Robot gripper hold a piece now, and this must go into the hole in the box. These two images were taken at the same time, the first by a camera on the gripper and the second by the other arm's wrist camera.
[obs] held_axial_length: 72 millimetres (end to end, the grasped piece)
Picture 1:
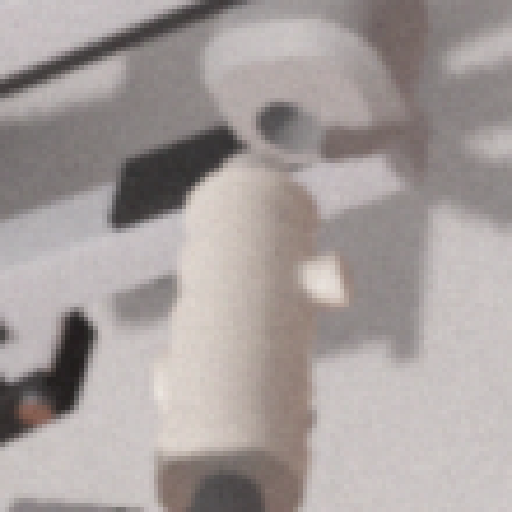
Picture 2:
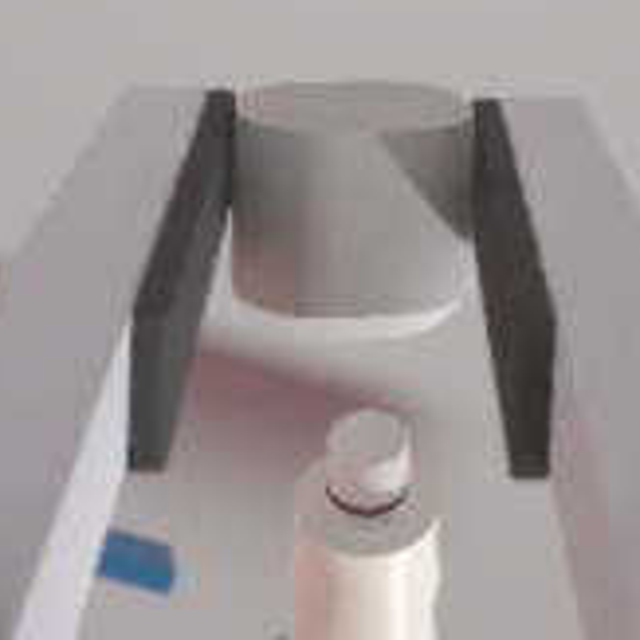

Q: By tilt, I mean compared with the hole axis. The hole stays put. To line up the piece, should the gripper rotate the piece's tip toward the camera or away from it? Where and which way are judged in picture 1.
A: Rotate the tip 10° toward the camera.

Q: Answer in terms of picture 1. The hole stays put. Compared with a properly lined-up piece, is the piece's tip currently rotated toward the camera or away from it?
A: The tip is rotated 10° away from the camera.

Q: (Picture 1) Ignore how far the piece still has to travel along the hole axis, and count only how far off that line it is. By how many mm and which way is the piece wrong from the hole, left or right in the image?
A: 1.4 mm left

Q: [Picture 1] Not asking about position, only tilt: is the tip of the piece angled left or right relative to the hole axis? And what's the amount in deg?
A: left, 10°

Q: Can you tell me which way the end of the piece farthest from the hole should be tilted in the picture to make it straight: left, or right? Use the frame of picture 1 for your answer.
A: Left

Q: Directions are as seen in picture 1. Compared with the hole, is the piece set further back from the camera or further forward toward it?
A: Further forward

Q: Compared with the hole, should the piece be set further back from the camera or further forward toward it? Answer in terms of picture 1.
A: Further back
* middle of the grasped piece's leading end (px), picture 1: (256, 176)
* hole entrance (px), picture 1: (289, 128)
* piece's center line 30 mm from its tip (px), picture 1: (234, 435)
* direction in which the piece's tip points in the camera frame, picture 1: [0.02, -0.60, 0.80]
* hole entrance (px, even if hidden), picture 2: (326, 313)
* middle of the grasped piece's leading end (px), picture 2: (368, 437)
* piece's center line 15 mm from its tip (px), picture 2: (363, 602)
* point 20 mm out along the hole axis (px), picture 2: (320, 578)
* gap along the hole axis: 10.1 mm
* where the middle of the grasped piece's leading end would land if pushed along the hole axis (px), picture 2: (371, 306)
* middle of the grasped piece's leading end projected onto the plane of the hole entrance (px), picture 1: (284, 99)

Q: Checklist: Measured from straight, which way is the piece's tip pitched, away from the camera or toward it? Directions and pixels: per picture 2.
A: The tip is pitched 14° toward the camera.

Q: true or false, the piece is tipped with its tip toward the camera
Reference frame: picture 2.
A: true
